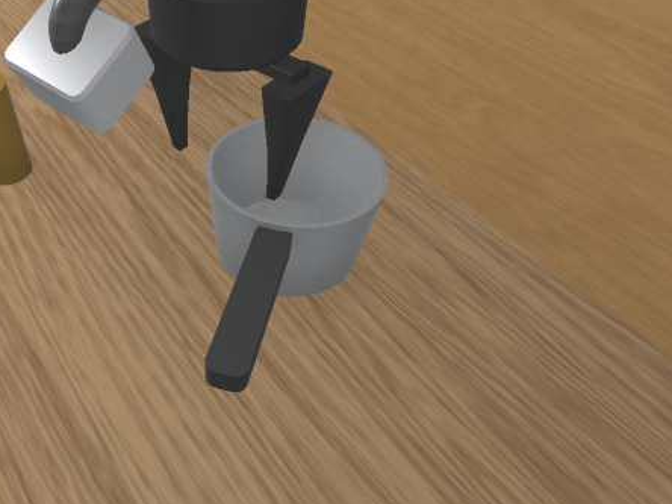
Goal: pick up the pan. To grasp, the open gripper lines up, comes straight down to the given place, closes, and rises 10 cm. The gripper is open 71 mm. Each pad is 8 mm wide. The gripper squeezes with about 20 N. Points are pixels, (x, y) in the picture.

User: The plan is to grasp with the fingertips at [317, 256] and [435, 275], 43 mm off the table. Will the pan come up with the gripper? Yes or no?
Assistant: No
